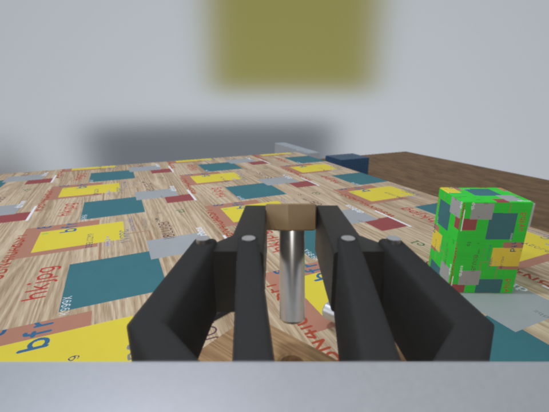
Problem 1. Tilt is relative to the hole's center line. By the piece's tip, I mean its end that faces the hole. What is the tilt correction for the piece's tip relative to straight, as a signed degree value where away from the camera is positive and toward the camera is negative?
+19°

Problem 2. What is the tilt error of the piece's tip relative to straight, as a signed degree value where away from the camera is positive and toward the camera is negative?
-19°
